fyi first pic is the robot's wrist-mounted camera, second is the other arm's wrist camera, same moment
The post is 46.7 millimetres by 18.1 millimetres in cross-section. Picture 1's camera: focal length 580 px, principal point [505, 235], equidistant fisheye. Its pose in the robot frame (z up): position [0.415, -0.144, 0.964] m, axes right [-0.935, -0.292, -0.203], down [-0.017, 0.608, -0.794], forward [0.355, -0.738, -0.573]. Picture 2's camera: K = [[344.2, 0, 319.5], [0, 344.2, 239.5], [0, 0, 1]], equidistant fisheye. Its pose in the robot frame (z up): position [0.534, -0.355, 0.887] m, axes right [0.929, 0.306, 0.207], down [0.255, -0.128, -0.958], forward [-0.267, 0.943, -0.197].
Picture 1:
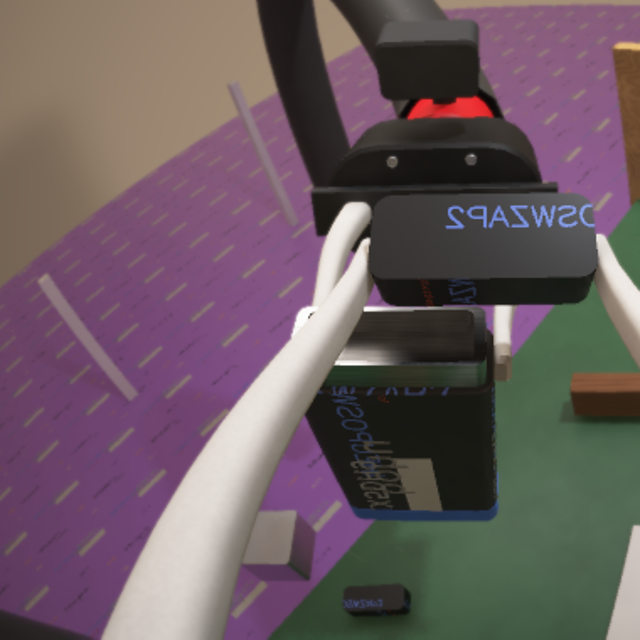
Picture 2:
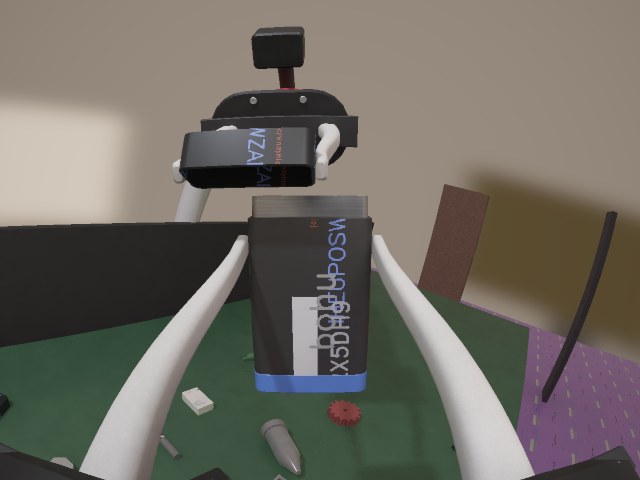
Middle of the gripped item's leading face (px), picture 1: [484, 265]
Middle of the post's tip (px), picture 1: [386, 335]
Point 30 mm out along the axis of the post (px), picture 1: [365, 236]
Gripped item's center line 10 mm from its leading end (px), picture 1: [483, 244]
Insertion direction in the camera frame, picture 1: [0.00, 0.77, 0.64]
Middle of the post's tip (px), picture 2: [310, 195]
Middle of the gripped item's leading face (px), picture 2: [247, 177]
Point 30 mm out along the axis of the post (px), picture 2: [310, 124]
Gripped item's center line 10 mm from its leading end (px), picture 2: [249, 153]
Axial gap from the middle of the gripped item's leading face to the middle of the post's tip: 7.0 mm
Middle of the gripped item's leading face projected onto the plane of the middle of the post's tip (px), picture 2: [247, 196]
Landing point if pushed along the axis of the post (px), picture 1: [484, 285]

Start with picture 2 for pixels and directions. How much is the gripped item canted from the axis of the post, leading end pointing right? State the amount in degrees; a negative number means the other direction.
-2

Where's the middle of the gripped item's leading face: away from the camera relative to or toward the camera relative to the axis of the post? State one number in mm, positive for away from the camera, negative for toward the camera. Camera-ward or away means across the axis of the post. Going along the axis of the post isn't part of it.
-13.7

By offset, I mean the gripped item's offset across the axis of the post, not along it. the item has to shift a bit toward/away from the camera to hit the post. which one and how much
away, 13.7 mm

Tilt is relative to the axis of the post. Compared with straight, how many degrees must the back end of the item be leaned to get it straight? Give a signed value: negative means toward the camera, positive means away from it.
-20°
